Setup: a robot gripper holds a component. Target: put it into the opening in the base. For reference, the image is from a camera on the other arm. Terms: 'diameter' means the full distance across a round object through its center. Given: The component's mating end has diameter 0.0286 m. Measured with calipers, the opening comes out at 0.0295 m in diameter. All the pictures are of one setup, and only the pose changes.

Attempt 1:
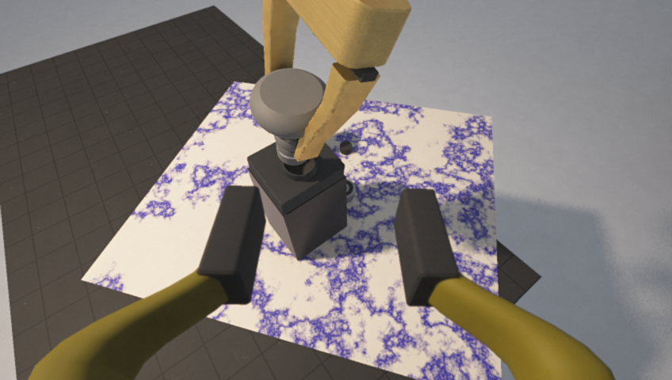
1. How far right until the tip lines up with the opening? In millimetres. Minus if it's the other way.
4.5

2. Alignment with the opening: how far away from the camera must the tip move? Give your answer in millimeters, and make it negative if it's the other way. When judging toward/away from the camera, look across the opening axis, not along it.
2.2
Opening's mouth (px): (299, 161)

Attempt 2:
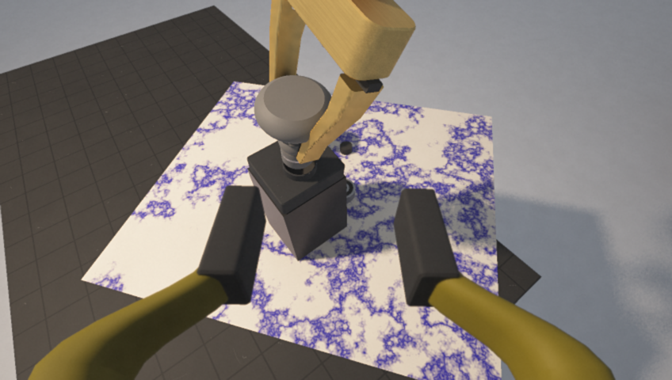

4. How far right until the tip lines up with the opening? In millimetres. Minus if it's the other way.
1.2

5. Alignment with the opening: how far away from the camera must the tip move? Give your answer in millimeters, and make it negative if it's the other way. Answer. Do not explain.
1.7
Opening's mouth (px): (299, 161)

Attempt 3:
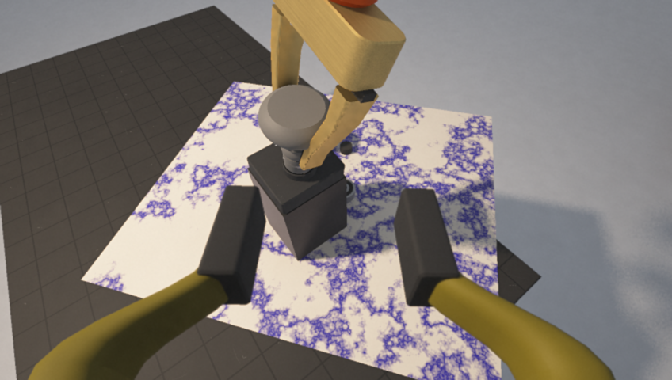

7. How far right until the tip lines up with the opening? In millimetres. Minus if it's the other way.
0.0

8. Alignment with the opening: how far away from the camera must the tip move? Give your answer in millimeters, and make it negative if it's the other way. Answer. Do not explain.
0.0
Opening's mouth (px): (299, 161)

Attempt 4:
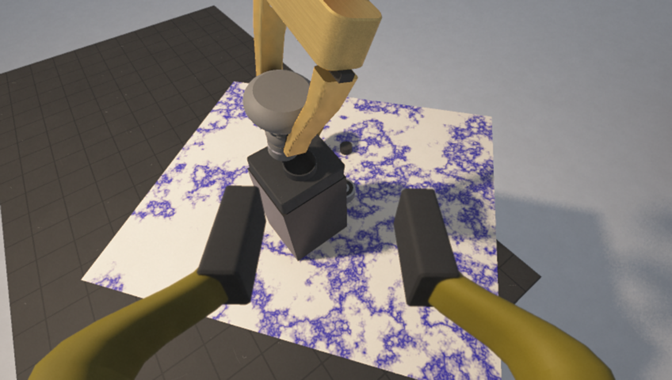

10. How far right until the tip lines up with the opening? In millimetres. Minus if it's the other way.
13.5

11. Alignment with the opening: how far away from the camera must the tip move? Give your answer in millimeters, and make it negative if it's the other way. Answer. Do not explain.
-11.6
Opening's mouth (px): (299, 161)

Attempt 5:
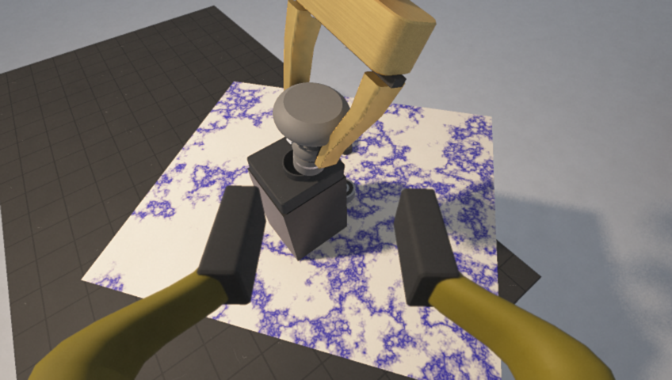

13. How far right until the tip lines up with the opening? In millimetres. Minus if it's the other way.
-8.8

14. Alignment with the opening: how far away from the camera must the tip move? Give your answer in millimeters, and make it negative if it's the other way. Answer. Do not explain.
6.5
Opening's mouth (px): (299, 161)

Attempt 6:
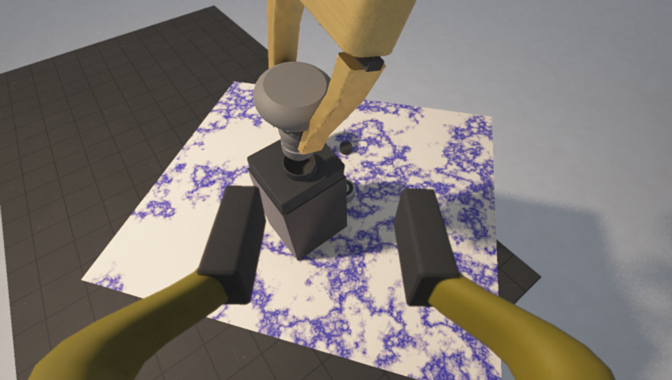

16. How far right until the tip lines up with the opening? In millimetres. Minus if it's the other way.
0.1

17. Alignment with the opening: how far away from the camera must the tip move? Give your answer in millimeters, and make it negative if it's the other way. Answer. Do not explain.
-0.1
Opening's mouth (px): (299, 161)

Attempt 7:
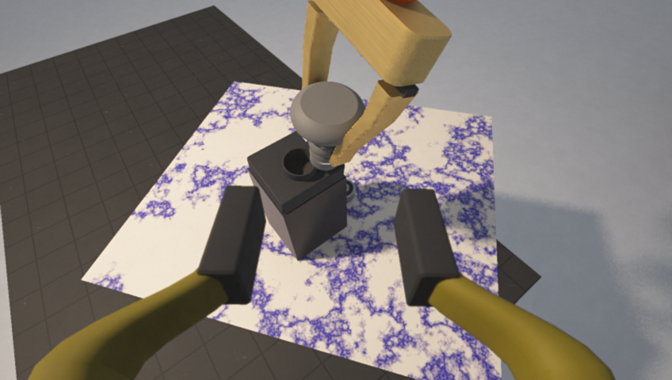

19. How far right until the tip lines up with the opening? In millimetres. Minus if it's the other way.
-23.5

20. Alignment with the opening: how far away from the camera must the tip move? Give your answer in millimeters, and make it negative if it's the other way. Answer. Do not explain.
-2.6
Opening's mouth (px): (299, 161)

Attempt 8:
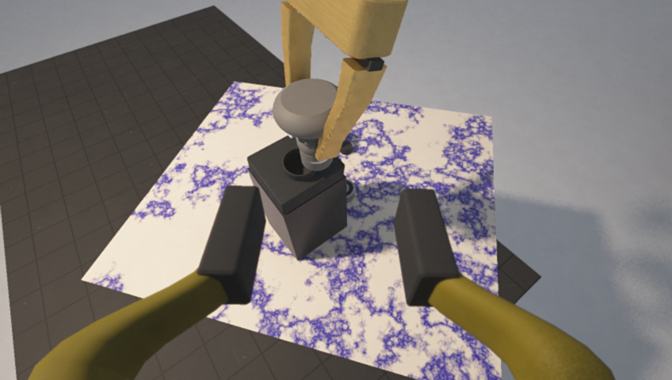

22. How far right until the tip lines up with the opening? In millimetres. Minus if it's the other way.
-16.2

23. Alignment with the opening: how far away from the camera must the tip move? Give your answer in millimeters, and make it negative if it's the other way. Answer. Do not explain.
-0.4
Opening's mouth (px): (299, 161)
